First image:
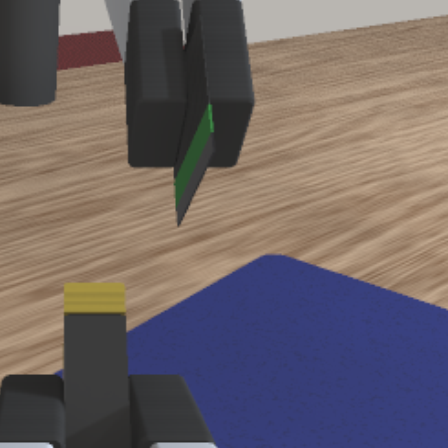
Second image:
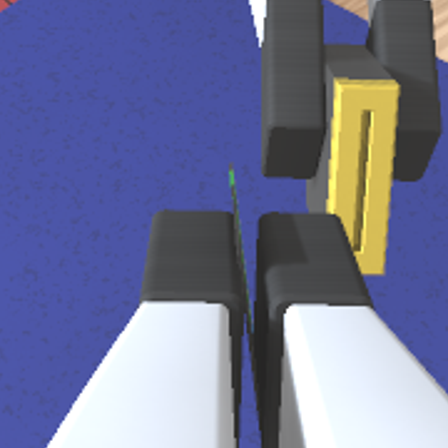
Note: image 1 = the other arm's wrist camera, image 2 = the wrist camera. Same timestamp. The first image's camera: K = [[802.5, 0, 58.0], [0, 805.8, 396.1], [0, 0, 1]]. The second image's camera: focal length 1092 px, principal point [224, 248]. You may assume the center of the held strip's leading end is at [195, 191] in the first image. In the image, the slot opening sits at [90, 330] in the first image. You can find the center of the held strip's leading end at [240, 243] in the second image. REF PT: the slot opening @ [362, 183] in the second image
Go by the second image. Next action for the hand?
Roll the held strip 9° clockwise, as seen from its tail end. Shift the held strip 18 mm to the right and 6 mm away from the viewer. Then slide it straight in.
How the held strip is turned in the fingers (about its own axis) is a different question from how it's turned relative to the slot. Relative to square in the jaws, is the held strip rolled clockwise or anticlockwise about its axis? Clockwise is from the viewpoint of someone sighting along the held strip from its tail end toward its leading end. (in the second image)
anticlockwise
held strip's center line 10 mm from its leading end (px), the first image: [191, 146]
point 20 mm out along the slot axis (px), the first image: [88, 226]
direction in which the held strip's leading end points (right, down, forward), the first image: [0.00, 0.91, -0.40]
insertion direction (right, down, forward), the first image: [0.00, 0.91, -0.41]
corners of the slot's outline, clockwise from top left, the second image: [363, 111], [371, 112], [361, 252], [353, 251]
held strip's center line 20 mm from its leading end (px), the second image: [246, 304]
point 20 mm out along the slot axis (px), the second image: [383, 226]
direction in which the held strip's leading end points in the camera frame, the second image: [-0.01, -0.32, 0.95]
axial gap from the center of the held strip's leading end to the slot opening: 28 mm
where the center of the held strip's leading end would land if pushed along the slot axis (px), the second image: [235, 181]
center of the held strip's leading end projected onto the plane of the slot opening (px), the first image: [207, 331]
